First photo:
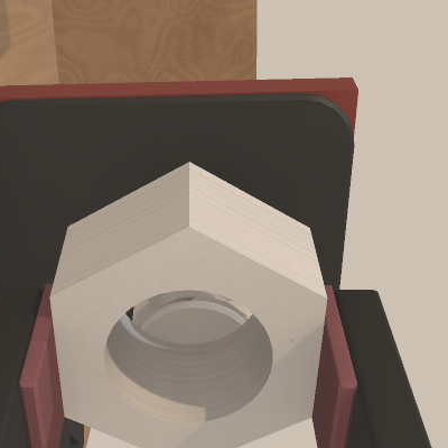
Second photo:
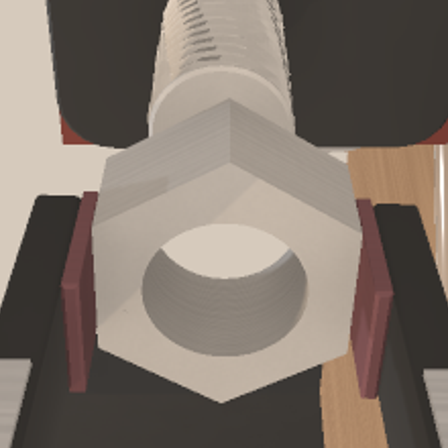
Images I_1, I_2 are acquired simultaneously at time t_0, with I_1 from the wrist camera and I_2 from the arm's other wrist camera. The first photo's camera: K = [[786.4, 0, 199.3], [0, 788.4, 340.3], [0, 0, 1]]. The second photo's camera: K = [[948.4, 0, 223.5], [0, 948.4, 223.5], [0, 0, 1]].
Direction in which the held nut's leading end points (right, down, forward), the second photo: [0.00, -0.55, 0.84]
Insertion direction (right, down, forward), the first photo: [-0.01, -0.60, 0.80]
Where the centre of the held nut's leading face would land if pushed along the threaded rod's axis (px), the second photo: (225, 218)
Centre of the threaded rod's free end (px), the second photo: (221, 135)

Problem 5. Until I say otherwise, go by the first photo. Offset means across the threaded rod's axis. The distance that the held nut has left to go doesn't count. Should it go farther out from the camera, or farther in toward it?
Farther out from the camera, 15.5 mm.

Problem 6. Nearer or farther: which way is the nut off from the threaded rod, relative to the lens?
Nearer
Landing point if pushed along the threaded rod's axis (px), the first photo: (189, 284)
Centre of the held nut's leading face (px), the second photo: (225, 218)

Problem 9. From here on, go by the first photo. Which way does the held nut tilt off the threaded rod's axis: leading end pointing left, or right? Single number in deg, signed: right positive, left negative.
0

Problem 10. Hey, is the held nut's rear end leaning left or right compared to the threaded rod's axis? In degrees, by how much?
0 deg
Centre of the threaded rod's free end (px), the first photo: (194, 357)
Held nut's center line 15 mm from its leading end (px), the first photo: (188, 338)
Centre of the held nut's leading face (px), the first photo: (189, 285)

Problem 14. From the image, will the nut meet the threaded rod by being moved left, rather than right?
No
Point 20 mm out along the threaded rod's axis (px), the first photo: (195, 435)
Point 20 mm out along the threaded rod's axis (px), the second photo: (220, 202)
